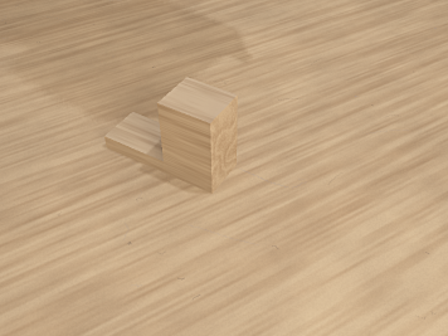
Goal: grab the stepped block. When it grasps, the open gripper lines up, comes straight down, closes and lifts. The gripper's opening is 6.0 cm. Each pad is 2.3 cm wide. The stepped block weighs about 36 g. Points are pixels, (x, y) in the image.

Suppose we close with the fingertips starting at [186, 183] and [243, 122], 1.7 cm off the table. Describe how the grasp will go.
It's held firmly, and lifts cleanly.
